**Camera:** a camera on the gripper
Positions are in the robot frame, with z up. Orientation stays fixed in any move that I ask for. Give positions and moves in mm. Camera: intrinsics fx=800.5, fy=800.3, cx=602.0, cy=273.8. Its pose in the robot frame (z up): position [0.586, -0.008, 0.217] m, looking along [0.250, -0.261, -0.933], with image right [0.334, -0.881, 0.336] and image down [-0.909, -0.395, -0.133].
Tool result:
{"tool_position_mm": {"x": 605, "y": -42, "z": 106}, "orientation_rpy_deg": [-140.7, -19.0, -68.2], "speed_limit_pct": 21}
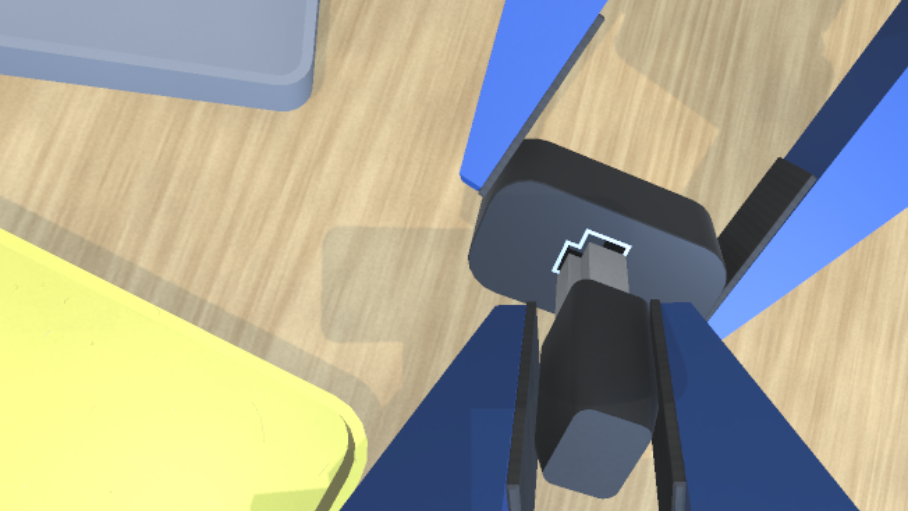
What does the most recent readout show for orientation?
[-140.7, -19.0, -68.2]
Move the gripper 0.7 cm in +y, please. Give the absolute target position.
{"x": 605, "y": -35, "z": 106}
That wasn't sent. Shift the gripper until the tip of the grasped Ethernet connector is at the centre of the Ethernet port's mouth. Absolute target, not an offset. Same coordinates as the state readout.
{"x": 607, "y": -42, "z": 104}
